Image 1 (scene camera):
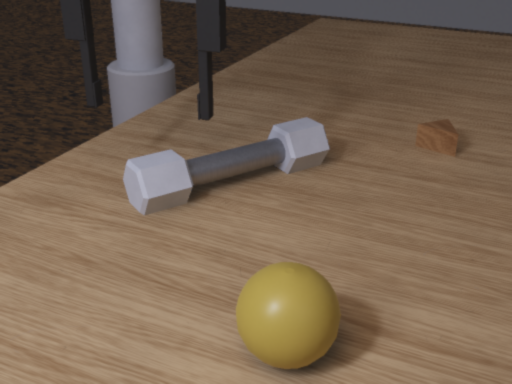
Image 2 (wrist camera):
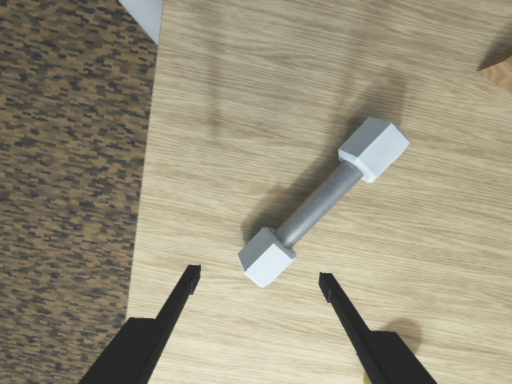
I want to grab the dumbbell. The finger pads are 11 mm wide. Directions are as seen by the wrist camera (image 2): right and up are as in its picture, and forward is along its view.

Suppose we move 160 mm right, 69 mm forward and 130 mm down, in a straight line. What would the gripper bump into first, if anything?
Nothing

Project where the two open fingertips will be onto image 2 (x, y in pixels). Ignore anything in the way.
(365, 367) and (446, 371)

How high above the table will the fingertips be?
32 mm

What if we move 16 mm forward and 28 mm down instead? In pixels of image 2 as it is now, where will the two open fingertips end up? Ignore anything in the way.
(205, 297) and (313, 303)

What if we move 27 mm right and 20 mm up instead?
(236, 244) and (354, 251)

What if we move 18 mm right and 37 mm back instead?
(215, 295) and (368, 304)

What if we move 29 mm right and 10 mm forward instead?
(240, 266) and (351, 273)

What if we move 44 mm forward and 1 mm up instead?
(212, 252) and (305, 258)

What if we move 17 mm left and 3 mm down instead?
(178, 274) and (297, 281)

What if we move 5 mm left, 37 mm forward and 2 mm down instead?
(205, 258) and (301, 264)

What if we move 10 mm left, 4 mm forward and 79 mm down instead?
(189, 371) and (305, 377)
